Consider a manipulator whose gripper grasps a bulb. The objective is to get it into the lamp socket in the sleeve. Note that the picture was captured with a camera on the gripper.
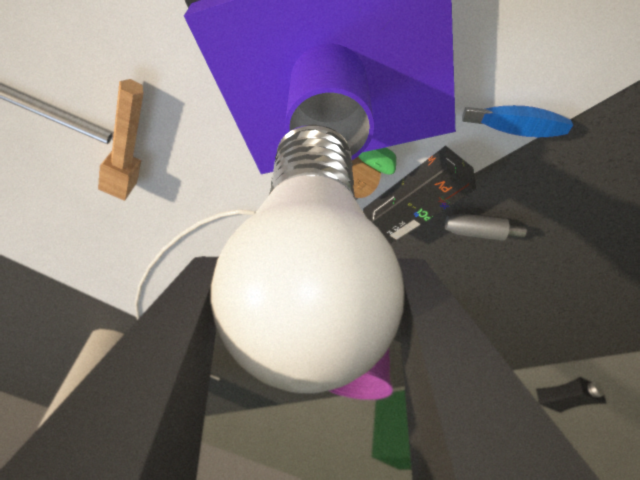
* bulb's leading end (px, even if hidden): (313, 155)
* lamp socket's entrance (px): (329, 129)
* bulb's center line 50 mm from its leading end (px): (308, 276)
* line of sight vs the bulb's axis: 37°
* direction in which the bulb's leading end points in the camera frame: [0.02, -0.74, 0.67]
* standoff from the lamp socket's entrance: 5.1 mm
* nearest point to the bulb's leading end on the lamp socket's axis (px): (329, 138)
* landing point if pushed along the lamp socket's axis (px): (314, 146)

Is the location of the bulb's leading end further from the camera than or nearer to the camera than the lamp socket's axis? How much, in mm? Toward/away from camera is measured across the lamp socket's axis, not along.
further, 6.8 mm

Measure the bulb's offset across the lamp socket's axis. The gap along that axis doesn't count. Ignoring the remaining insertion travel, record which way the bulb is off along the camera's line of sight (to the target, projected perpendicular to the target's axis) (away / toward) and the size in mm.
Away, 6.8 mm

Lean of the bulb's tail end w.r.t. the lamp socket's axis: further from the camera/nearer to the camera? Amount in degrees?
further, 1°

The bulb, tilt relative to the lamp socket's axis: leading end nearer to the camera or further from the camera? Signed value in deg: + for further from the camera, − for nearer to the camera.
-1

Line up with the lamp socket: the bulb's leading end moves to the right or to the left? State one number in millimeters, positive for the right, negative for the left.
5.1

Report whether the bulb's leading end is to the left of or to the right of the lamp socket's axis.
left
